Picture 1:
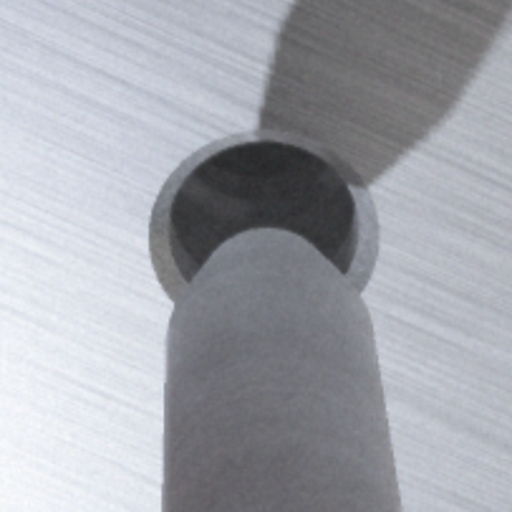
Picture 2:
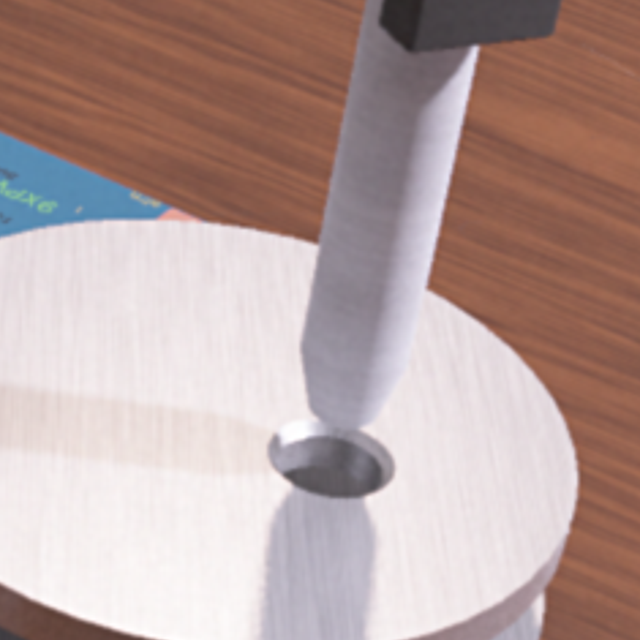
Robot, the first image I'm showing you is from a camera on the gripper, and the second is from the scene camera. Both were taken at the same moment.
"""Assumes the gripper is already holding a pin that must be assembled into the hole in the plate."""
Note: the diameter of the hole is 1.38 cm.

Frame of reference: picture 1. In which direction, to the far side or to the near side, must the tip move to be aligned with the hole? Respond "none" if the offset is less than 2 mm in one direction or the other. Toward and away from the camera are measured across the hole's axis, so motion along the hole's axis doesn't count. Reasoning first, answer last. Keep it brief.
Picture 1: tip at (266, 288), hole at (263, 238)
Picture 2: tip at (342, 408), hole at (331, 459)
Let g be the gap along the axis, d the offset away from picture 1's camera, and s the offset to the right in picture 1
s ≈ 0.0 mm
In picture 1 it looks 3.4 mm out along the axis: 0.42 g + 0.91 d = 3.4
In picture 2 it looks 6.5 mm out along the axis: 0.82 g + 0.36 d + 0.44 s = 6.5
Solving: g = 7.9 mm, d = 0.1 mm
Answer: none
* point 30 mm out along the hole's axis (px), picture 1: (274, 454)
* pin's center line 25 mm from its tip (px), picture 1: (279, 482)
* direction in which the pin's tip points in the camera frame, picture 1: [0.00, -0.29, 0.96]
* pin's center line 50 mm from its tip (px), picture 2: (416, 53)
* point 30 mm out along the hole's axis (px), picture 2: (373, 259)
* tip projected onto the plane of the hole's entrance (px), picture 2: (332, 458)
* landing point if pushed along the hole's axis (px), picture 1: (263, 239)
